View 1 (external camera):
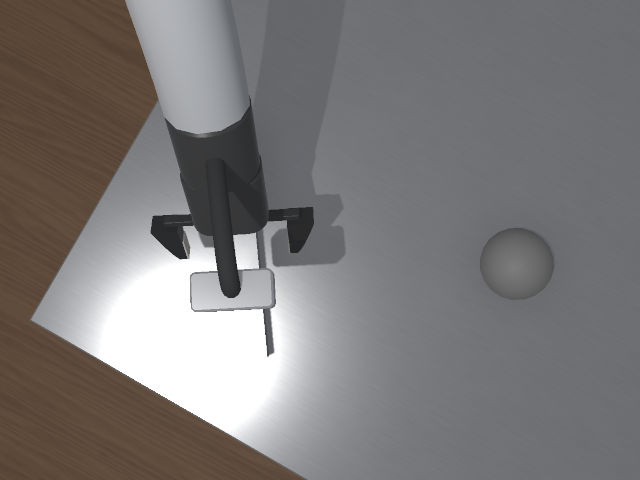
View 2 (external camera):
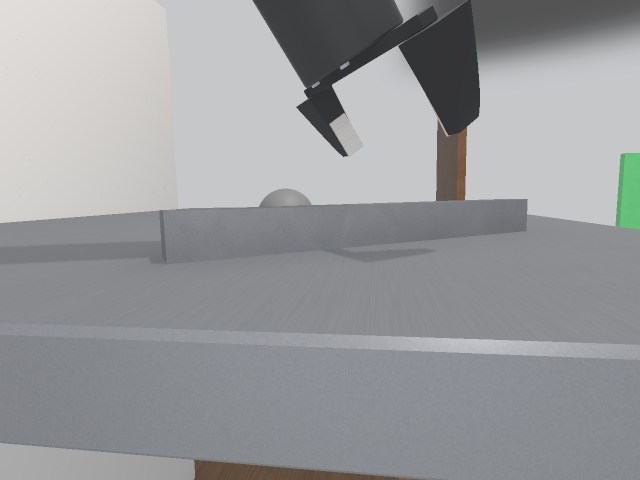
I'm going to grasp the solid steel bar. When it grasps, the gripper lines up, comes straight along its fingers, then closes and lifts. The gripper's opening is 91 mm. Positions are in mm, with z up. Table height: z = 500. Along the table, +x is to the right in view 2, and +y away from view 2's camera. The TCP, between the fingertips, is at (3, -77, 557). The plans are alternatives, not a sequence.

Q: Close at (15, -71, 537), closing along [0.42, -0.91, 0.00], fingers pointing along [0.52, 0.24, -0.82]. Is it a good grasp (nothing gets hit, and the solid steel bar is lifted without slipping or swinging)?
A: No.

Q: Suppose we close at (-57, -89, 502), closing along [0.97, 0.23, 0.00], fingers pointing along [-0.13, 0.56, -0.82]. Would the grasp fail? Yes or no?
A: Yes

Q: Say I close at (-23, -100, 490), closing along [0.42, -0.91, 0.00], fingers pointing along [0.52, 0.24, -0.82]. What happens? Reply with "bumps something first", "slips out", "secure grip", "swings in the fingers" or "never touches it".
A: bumps something first

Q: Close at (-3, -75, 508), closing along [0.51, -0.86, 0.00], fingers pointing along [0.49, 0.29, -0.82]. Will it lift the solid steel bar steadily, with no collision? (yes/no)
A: yes

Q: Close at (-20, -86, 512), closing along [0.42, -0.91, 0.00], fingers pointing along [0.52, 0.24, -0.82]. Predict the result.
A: It's held firmly, and lifts cleanly.

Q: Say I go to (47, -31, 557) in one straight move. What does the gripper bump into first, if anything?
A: Nothing

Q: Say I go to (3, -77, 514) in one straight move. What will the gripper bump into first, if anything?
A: Nothing

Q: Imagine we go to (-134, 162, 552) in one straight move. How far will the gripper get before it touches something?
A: All the way
